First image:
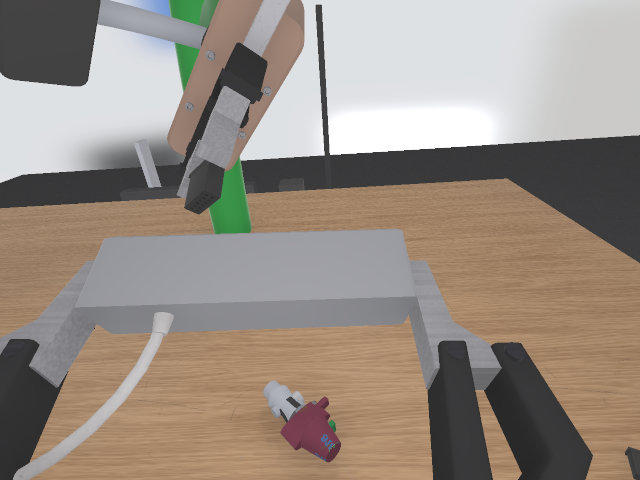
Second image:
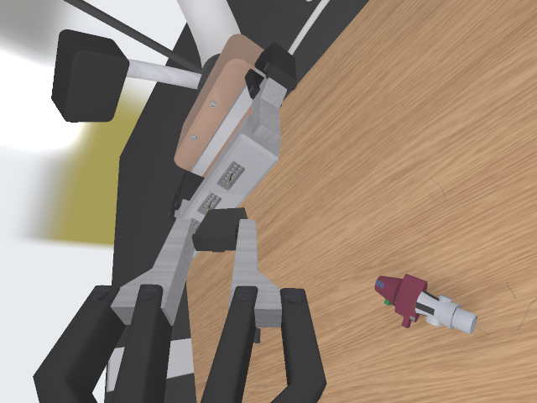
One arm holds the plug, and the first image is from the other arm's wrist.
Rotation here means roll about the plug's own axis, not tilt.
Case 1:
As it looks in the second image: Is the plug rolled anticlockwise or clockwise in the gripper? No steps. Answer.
Anticlockwise

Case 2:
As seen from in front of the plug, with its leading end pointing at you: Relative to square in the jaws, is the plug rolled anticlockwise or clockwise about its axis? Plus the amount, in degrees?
11.0 degrees clockwise

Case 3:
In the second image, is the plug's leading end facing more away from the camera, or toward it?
Away
